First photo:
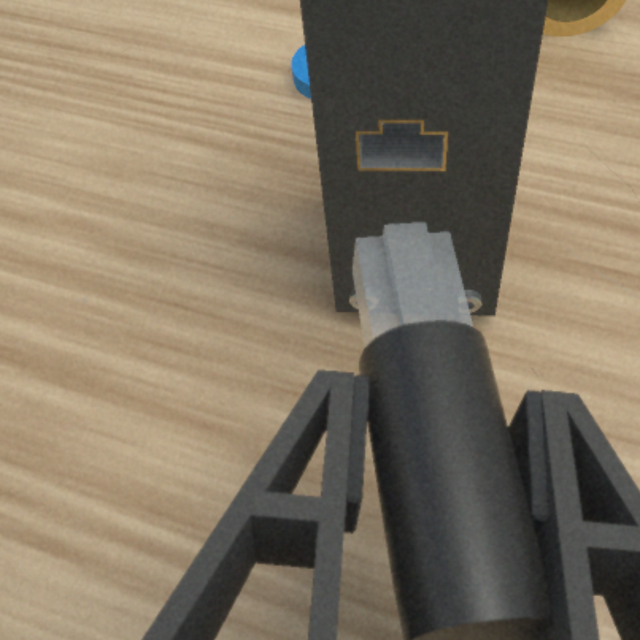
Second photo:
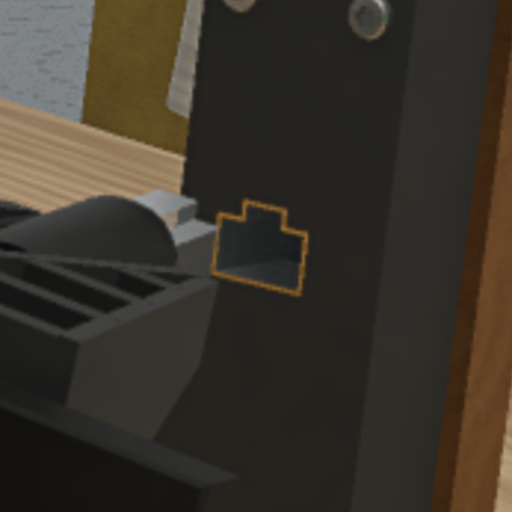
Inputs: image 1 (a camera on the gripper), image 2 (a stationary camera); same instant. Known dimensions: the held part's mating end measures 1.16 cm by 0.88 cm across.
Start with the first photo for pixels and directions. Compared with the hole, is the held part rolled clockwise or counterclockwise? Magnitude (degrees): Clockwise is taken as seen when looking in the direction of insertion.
clockwise, 7°

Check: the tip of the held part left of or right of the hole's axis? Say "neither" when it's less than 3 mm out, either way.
neither

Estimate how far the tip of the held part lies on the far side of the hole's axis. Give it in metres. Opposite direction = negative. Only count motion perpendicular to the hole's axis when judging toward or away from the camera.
-0.0040

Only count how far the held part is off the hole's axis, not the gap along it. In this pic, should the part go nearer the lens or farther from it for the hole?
Farther

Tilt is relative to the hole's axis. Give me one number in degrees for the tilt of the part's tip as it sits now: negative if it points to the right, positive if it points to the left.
+11°

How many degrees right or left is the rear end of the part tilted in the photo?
11° right.

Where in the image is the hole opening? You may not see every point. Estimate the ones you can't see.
x=401, y=151

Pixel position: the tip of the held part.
x=399, y=250

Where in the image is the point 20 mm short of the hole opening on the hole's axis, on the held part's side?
x=396, y=264

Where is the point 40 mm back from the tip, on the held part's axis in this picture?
x=464, y=567

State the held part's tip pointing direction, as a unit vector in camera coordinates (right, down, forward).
[-0.11, -0.83, 0.54]

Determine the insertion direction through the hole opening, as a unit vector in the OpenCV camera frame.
[0.08, -0.84, 0.54]

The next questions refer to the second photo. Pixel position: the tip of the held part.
x=169, y=239

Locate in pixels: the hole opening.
x=259, y=253

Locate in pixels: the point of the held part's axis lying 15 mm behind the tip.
x=117, y=260

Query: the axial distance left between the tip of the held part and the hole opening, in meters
0.0207 m

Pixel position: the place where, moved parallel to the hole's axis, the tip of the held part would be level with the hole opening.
x=266, y=222

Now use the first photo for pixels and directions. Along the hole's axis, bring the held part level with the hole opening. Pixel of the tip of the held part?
x=404, y=131
